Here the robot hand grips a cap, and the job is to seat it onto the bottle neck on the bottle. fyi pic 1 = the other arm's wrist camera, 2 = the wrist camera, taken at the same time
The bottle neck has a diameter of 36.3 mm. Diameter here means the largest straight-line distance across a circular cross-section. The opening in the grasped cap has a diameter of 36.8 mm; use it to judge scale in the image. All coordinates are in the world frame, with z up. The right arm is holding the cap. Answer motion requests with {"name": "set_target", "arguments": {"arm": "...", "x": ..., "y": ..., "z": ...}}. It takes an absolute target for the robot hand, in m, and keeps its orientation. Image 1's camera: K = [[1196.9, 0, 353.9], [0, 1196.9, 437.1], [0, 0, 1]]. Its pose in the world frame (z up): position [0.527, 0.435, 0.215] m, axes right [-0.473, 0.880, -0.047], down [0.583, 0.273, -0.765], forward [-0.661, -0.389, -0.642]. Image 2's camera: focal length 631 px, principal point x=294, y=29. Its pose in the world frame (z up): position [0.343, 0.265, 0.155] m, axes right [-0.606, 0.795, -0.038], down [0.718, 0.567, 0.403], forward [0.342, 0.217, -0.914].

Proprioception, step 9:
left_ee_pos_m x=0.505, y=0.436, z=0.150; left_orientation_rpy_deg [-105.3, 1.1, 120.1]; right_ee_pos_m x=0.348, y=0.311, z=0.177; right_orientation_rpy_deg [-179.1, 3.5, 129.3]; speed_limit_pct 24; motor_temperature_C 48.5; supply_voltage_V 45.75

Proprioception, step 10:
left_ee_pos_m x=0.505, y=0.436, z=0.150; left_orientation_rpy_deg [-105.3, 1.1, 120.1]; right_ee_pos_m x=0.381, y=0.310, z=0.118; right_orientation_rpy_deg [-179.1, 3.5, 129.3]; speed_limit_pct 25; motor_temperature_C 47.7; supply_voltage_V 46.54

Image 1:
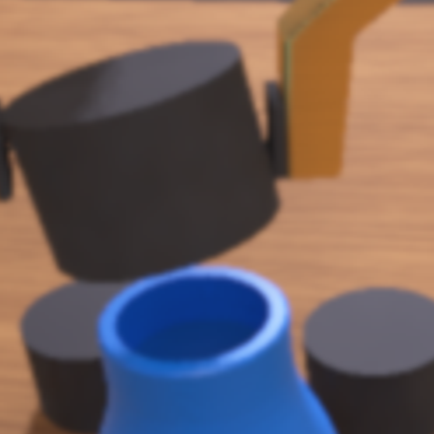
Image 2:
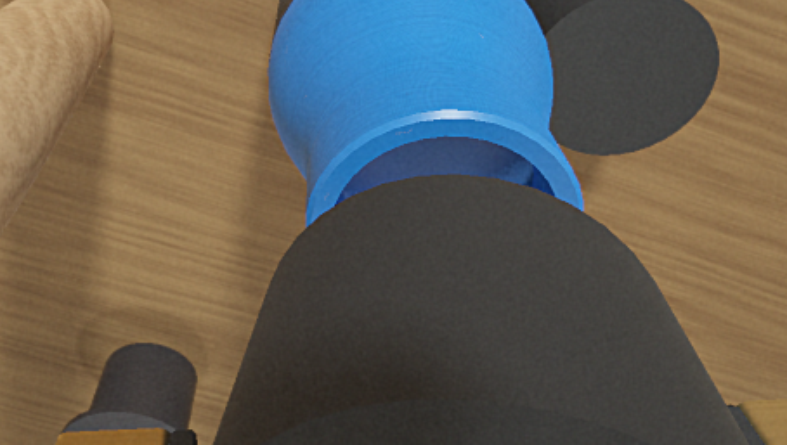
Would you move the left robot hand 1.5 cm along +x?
{"name": "set_target", "arguments": {"arm": "left", "x": 0.520, "y": 0.436, "z": 0.150}}
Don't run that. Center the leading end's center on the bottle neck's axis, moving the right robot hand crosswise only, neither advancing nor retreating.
{"name": "set_target", "arguments": {"arm": "right", "x": 0.380, "y": 0.312, "z": 0.118}}
